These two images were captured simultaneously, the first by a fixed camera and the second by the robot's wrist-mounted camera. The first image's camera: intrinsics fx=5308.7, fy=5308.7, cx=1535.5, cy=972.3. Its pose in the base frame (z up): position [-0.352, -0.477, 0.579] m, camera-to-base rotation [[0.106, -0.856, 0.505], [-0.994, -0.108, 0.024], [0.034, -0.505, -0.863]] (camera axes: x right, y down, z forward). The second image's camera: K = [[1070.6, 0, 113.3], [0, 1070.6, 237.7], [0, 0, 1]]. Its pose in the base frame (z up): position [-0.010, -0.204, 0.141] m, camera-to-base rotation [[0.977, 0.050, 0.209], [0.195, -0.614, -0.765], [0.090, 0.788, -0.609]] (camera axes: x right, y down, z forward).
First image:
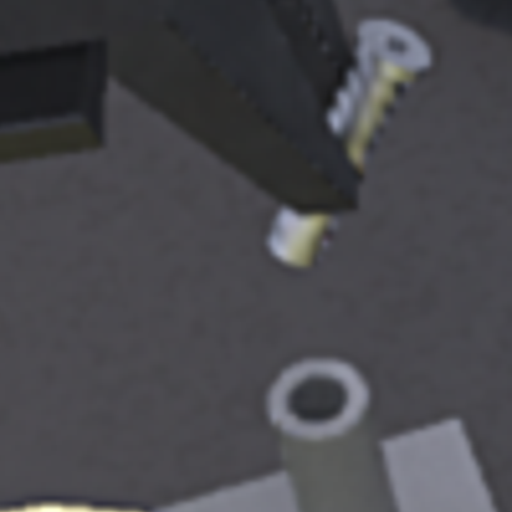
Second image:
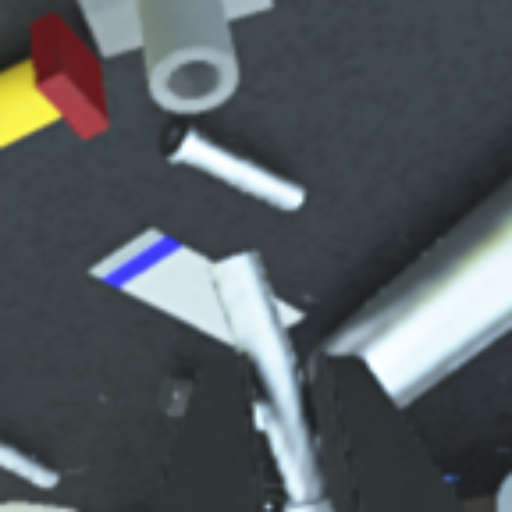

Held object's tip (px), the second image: (231, 259)
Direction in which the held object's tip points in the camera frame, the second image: [-0.33, -0.94, 0.10]
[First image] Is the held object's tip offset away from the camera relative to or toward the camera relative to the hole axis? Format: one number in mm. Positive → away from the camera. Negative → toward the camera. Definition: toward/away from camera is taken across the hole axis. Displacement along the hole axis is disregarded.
0.2
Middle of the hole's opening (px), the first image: (317, 397)
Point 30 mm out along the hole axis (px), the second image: (228, 256)
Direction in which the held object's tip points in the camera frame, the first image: [-0.50, 0.67, 0.55]
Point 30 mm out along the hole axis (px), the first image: (276, 248)
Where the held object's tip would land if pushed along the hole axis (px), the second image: (198, 92)
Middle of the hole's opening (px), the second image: (194, 82)
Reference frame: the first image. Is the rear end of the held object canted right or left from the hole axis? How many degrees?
Right, 33°
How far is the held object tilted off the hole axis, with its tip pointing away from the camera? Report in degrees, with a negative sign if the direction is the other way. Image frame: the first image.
-10
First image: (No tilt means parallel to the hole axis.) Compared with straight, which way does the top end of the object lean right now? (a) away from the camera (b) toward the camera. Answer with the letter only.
a
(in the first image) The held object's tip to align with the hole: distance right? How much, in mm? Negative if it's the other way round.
-2.0
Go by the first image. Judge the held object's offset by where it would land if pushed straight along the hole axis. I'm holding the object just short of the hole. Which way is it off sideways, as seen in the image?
Right.
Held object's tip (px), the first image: (293, 247)
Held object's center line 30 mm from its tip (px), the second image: (317, 494)
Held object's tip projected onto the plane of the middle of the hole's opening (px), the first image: (332, 392)
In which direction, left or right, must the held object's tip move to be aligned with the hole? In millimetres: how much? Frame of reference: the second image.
Left, 0.3 mm
